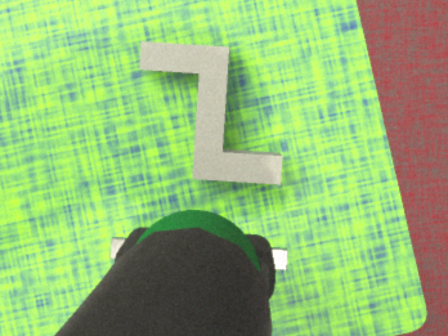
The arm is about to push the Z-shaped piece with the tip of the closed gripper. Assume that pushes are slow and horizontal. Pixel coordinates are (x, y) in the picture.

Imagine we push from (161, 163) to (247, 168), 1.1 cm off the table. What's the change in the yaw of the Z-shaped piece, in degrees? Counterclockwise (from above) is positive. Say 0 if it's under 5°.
37
